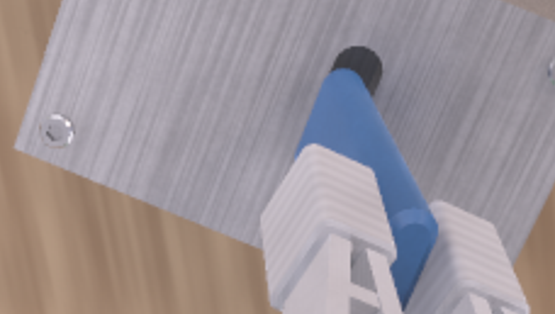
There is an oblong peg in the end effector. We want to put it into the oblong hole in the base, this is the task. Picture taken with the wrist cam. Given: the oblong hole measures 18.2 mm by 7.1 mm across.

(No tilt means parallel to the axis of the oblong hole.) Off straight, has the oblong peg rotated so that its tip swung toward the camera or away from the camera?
Toward the camera
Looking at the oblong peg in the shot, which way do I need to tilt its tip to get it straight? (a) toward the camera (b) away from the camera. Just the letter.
b
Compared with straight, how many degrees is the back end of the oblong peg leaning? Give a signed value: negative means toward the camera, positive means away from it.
+5°
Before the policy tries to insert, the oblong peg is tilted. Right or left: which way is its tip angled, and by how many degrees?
Left, 14 degrees
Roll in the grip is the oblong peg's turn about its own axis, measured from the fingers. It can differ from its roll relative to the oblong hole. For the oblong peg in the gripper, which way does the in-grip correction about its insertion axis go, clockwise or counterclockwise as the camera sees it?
clockwise
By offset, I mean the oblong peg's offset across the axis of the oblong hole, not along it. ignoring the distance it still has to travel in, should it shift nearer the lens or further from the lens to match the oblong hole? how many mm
nearer the lens, 2 mm
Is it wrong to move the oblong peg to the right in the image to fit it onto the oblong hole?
No
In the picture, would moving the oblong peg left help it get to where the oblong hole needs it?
No
